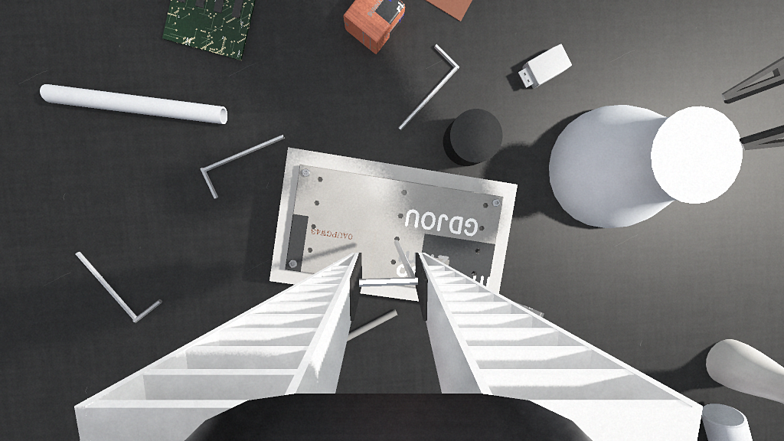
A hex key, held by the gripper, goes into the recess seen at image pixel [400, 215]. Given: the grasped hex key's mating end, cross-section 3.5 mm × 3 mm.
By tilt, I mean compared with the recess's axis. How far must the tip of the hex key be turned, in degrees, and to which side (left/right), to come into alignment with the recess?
2.0 degrees, right
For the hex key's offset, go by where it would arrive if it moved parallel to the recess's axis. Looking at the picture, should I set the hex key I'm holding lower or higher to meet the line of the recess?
higher
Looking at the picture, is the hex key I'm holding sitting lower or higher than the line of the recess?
lower
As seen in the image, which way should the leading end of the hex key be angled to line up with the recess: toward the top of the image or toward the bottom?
bottom
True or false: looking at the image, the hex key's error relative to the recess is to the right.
False
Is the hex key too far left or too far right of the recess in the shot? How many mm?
Left, 5.0 mm
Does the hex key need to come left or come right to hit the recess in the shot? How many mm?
Right, 5.0 mm
